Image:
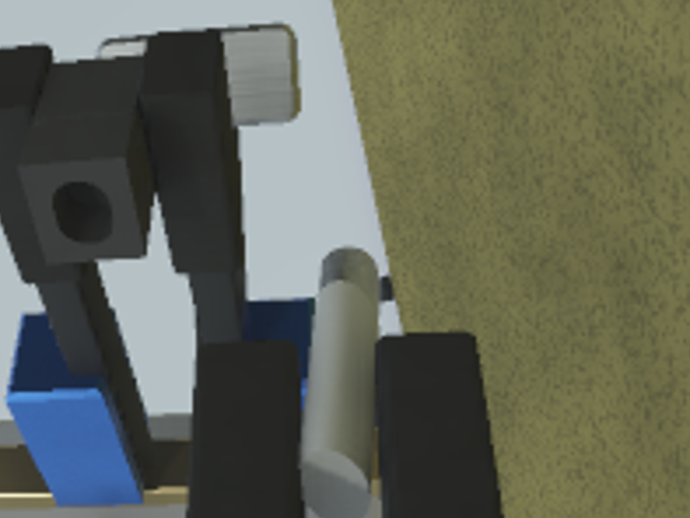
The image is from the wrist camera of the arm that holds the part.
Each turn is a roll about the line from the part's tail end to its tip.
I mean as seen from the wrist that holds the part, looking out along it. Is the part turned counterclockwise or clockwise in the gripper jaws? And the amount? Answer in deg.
8° counterclockwise

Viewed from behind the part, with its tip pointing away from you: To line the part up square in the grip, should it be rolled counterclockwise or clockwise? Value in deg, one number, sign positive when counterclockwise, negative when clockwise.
-8

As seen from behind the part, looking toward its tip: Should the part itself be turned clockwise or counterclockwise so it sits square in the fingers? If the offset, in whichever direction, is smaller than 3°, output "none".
Clockwise

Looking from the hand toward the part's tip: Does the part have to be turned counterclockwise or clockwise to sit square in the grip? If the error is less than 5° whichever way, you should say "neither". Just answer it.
Clockwise
